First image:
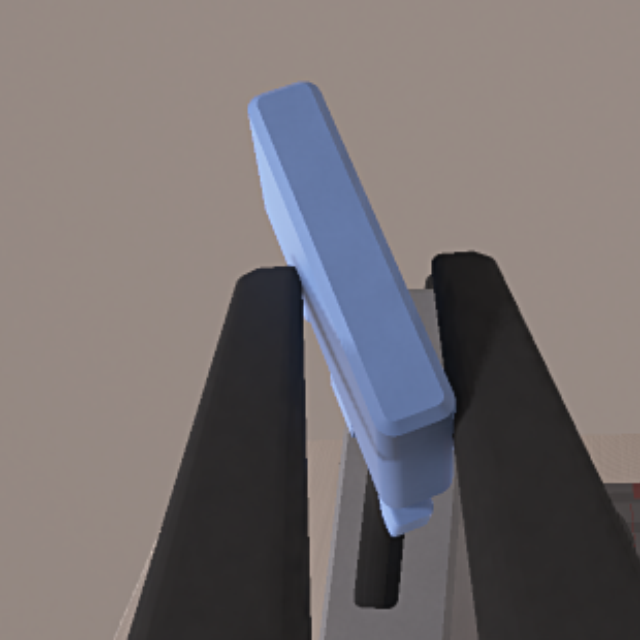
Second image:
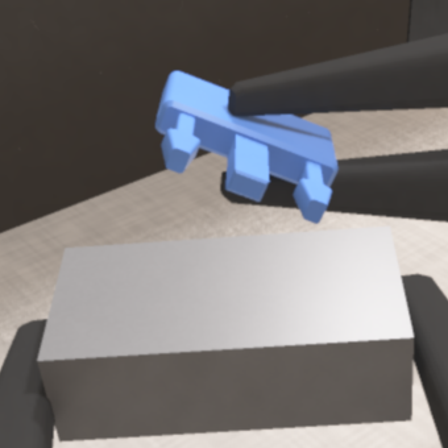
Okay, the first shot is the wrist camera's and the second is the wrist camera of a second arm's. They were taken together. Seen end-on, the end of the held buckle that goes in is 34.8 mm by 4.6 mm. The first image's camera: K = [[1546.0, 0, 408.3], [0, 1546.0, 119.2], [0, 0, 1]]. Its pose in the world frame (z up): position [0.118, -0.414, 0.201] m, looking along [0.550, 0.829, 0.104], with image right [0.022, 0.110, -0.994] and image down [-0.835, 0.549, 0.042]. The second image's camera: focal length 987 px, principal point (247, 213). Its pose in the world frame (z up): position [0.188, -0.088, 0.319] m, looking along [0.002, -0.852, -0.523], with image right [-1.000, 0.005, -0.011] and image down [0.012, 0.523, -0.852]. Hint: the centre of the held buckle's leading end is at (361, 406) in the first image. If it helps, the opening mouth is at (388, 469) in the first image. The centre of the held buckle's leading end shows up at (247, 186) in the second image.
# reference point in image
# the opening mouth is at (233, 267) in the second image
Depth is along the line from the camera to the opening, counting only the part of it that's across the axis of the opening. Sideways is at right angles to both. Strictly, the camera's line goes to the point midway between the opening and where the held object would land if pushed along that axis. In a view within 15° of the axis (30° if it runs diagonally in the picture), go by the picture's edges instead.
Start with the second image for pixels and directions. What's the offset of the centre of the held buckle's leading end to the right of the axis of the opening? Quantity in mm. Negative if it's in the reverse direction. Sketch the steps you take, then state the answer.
Leading end at (247, 186), opening at (233, 267)
Gap along the axis ≈ 26.6 mm
Pushed straight in, it lands at (248, 274)
Its miss has a component of 15.2 px to the right
Scale that way ≈ 6.04 px/mm
Offset = 15.2 / 6.04 = 2.5 mm
=> 2.5
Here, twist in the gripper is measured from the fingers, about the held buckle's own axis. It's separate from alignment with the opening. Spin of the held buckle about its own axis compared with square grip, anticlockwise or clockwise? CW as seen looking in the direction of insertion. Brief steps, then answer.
Across its leading end, its midline runs from (169, 157) to (323, 214)
Square in the fingers, that would run from (164, 179) to (329, 193)
So it's rolled about 17° anticlockwise
=> anticlockwise
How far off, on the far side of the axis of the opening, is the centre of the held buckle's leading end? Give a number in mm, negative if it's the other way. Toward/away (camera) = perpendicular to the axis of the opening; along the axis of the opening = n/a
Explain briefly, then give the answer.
The second image: leading end at (247, 186), opening at (233, 267)
The first image: leading end at (361, 406), opening at (388, 469)
Let g be the gap along the axis, d the offset away from the second image's camera, and s the offset to the right in the second image
s ≈ 2.5 mm
In the second image it looks 15.2 mm out along the axis: 0.61 g - 0.79 d + 0.01 s = 15.2
In the first image it looks 0.3 mm across the axis (right is positive): 0.9 d - 0.43 s = 0.3
Solving: g = 26.9 mm, d = 1.5 mm
=> 1.5
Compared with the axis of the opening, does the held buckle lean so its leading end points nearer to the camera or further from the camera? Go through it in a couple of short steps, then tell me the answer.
Leading end at (247, 186)
30 mm back along its center line: (247, 129)
If it were straight, that would be at (246, 109)
The difference has a component of 18.6 px further from the camera
At about 4.09 px/mm, that's 18.6 / 4.09 = 4.5 mm
Its rear end leans asin(4.5 / 30) = 9° that way, so its leading end points nearer to the camera
=> nearer
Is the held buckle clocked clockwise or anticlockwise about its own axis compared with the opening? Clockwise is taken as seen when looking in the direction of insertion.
anticlockwise
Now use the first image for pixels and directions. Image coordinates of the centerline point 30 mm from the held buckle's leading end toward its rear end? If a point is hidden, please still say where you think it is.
(349, 287)
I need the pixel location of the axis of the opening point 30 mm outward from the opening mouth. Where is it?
(343, 374)
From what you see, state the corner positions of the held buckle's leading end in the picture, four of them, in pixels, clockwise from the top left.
(297, 299), (333, 286), (430, 523), (391, 538)
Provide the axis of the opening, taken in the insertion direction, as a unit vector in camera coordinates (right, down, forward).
[0.16, 0.55, 0.82]
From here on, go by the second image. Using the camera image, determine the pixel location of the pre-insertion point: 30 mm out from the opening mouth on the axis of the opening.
(234, 170)
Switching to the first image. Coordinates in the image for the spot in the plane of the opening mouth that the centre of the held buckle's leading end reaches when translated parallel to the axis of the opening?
(400, 487)
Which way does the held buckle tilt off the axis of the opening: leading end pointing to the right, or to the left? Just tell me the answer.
left
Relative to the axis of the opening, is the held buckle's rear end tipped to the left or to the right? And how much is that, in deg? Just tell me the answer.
right, 8°
